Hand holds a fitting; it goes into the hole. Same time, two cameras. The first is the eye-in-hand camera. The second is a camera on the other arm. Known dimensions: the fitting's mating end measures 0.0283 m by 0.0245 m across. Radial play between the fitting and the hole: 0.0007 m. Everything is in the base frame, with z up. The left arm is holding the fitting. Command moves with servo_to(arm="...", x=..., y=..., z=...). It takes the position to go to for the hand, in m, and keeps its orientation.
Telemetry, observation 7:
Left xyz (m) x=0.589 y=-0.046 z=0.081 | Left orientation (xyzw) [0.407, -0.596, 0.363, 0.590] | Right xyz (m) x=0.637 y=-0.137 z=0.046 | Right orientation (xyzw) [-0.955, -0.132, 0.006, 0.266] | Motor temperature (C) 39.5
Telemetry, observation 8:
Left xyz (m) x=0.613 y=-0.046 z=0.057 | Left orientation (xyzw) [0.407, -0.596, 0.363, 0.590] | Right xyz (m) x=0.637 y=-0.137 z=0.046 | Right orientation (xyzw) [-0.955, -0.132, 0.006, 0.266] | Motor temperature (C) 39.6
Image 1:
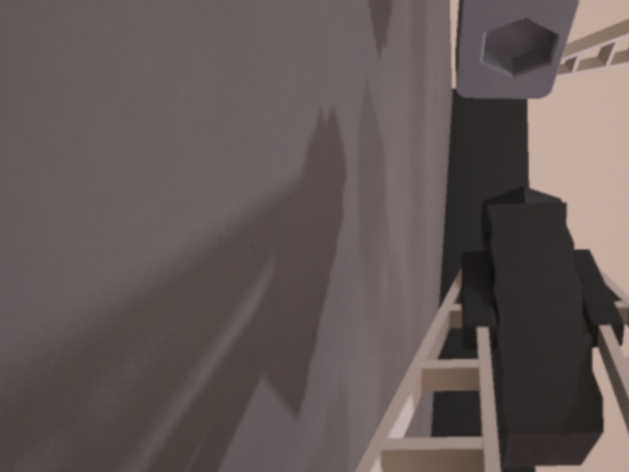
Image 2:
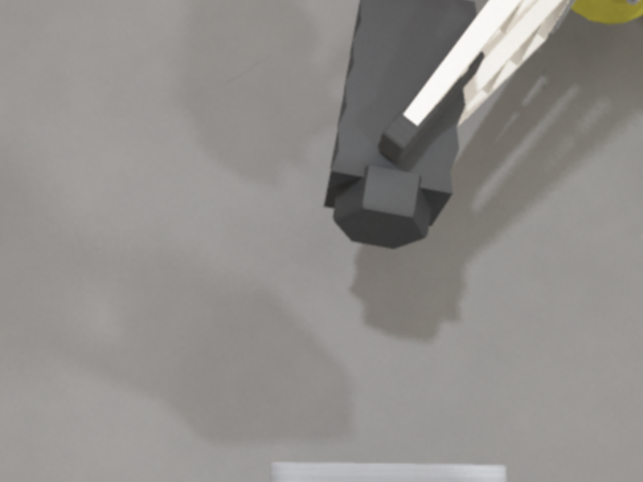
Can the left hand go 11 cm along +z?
servo_to(arm="left", x=0.613, y=-0.046, z=0.167)
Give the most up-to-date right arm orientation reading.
[-0.955, -0.132, 0.006, 0.266]
